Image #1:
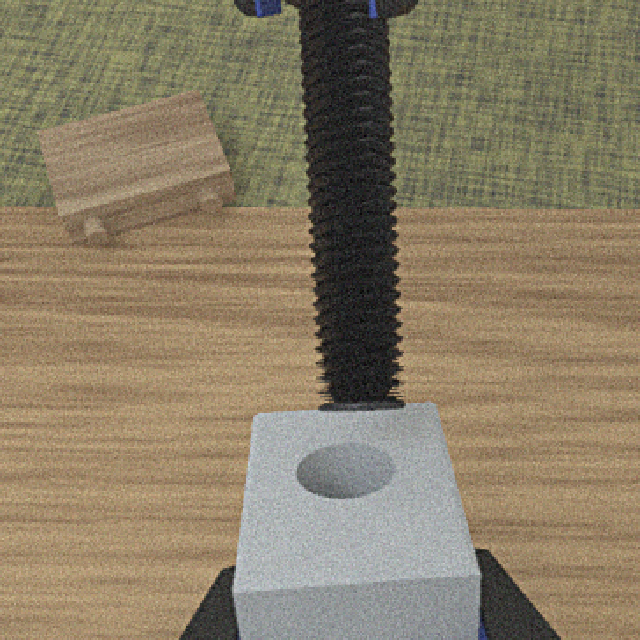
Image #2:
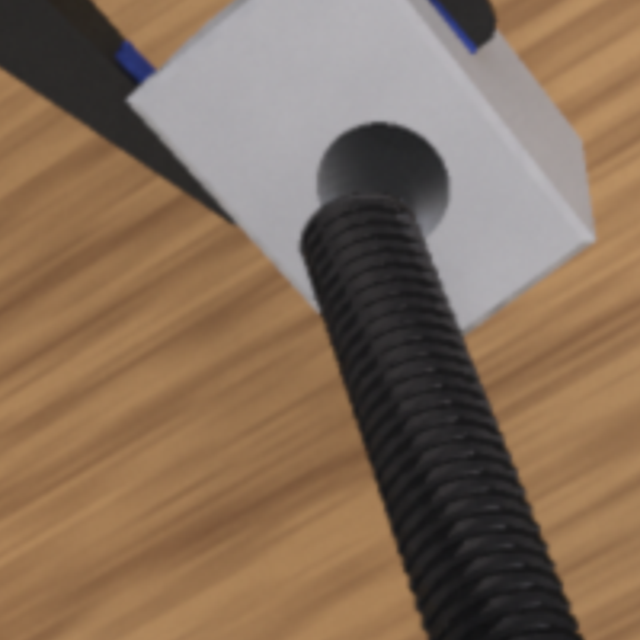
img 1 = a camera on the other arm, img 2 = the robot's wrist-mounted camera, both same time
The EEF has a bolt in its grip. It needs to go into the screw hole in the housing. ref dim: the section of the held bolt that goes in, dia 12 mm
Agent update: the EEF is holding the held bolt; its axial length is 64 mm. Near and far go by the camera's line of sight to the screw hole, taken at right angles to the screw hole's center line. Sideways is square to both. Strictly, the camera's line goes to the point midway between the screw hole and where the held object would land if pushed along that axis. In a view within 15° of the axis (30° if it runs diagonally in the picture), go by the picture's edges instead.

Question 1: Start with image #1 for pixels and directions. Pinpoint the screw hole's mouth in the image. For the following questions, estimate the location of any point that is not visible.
(345,469)
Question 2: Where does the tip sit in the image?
(362,410)
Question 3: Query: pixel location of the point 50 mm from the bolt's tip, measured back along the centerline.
(344,27)
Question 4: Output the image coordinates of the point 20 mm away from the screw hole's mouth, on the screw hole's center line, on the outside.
(336,334)
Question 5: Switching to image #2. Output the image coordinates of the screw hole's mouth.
(383,187)
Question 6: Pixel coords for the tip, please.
(358,233)
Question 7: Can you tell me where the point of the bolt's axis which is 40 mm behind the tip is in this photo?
(477,564)
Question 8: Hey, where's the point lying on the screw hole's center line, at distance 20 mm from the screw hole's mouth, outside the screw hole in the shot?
(364,250)
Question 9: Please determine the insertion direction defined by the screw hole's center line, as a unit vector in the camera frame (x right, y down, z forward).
[-0.07, -0.43, 0.90]
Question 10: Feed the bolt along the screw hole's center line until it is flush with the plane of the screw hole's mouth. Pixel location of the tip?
(366,207)
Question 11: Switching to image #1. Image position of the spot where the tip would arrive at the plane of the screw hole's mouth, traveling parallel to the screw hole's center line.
(365,465)
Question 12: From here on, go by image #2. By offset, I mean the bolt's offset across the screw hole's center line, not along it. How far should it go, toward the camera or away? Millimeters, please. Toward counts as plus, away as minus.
+3 mm
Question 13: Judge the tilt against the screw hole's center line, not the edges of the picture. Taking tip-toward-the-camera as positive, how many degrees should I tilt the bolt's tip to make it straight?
-20 degrees
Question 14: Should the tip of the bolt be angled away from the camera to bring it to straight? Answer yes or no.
yes
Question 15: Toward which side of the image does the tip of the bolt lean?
Left
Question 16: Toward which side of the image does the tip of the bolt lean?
Left
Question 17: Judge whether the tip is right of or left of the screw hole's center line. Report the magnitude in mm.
Left, 1 mm
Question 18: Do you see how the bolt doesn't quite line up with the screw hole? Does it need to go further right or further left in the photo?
It needs to go further right.
